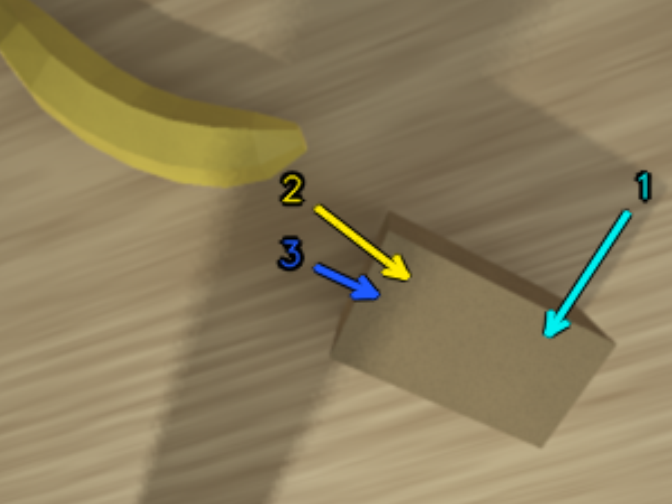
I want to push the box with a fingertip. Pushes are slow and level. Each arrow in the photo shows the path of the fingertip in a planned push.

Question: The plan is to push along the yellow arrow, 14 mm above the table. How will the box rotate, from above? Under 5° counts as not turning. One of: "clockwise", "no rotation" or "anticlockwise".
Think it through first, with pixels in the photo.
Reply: The push goes from (318, 208) to (405, 275).
In the photo, it goes mostly right.
The center of mass is at (464, 328). Projected to the push's height, it's at (460, 318).
The push's line passes through the center of mass.
Pushing right, through the center of mass, slides it with almost no turn.
Answer: no rotation
